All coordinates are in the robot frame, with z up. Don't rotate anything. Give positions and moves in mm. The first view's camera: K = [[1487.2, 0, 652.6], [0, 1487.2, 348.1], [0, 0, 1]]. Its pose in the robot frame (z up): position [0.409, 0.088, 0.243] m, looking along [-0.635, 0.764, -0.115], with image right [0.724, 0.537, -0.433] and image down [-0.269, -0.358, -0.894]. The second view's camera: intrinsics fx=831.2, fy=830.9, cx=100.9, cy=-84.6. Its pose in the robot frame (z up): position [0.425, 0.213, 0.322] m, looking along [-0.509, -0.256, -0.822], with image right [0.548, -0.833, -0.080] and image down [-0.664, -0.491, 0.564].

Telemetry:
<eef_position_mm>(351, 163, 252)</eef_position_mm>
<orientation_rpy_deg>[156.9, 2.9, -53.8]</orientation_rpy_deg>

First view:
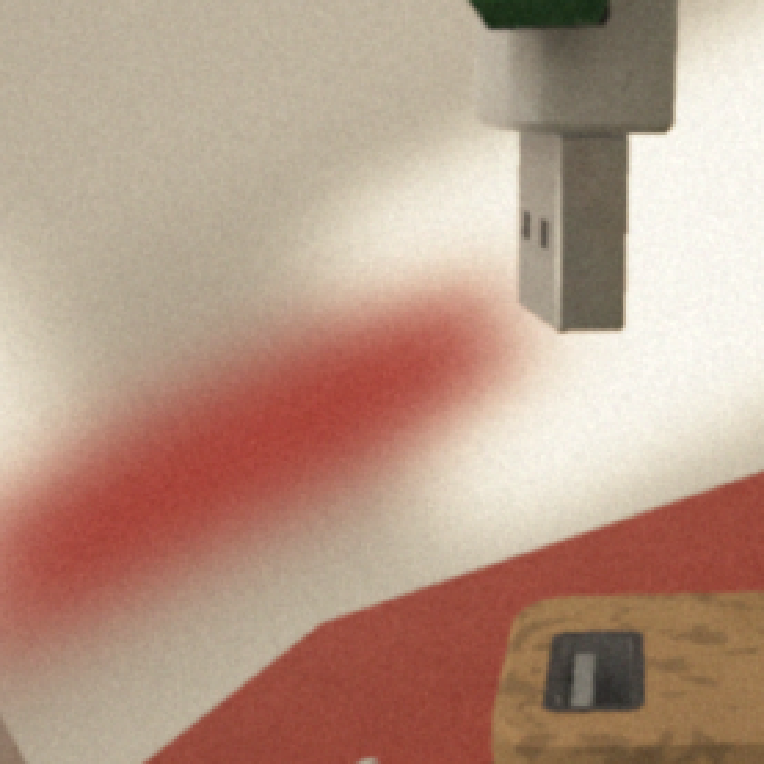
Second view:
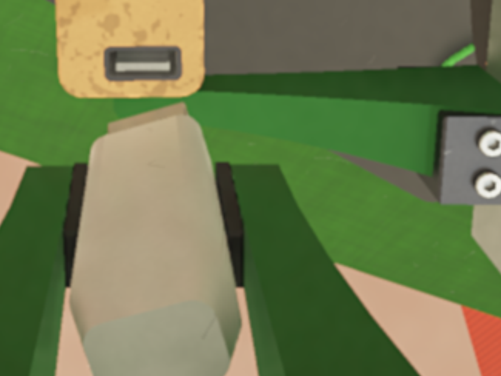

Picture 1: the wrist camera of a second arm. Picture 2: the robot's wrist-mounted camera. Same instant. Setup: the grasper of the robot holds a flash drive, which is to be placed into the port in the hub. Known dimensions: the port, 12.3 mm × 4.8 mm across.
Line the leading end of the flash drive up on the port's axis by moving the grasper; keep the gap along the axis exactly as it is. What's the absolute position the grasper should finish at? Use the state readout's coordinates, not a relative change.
(351, 164, 252)
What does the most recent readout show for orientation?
[156.9, 2.9, -53.8]
